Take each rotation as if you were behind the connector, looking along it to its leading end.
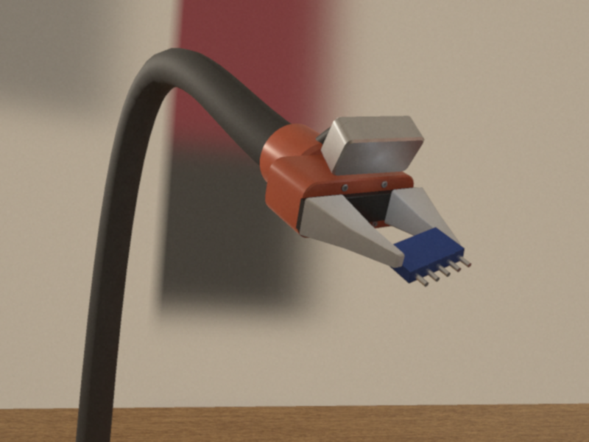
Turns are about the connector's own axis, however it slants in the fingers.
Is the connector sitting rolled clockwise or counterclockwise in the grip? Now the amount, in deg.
clockwise, 14.2°

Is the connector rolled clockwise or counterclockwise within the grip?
clockwise
